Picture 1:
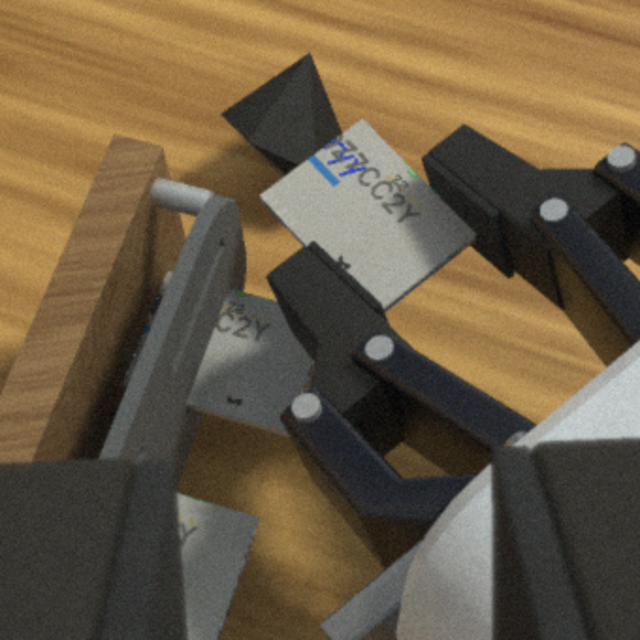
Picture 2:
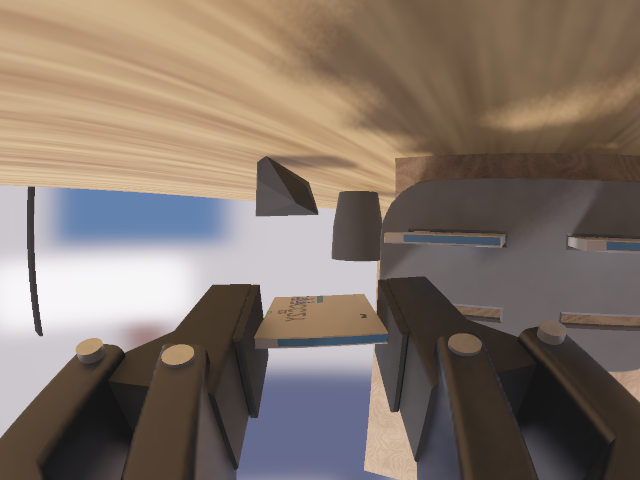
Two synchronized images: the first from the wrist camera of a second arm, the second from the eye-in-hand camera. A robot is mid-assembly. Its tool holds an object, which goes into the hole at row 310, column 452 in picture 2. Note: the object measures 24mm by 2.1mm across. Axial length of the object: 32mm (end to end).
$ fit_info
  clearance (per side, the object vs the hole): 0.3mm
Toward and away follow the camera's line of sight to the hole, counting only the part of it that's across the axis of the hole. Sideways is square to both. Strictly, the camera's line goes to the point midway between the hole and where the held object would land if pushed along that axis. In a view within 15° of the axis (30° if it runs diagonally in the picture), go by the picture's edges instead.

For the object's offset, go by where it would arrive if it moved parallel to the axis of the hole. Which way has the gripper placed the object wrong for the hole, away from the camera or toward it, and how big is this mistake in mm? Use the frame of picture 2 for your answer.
Away from the camera, 27.8 mm.
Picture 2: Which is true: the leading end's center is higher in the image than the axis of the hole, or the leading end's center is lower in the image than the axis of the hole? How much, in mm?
higher, 19.4 mm
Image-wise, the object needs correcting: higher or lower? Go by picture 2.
Lower
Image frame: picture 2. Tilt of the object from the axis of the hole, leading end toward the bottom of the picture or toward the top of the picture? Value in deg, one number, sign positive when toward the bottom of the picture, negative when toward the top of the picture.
-19
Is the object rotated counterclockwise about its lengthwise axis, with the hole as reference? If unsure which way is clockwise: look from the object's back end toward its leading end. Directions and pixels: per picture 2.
yes
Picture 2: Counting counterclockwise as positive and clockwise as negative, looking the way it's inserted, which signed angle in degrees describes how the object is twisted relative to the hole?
3°
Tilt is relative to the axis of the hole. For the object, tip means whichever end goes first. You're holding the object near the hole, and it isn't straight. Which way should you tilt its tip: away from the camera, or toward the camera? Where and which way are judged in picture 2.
toward
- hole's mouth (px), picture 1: (199, 304)
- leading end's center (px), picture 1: (311, 159)
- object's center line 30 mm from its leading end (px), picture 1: (418, 270)
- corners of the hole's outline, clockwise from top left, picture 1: (221, 240), (223, 247), (175, 370), (173, 364)
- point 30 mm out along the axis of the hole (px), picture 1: (364, 349)
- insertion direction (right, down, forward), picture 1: [-0.95, -0.25, 0.17]
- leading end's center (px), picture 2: (319, 299)
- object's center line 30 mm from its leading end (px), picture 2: (321, 338)
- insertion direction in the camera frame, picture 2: [0.54, -0.03, 0.84]
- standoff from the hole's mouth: 9.6 mm
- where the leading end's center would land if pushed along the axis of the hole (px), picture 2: (337, 293)
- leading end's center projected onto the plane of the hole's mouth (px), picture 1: (261, 146)
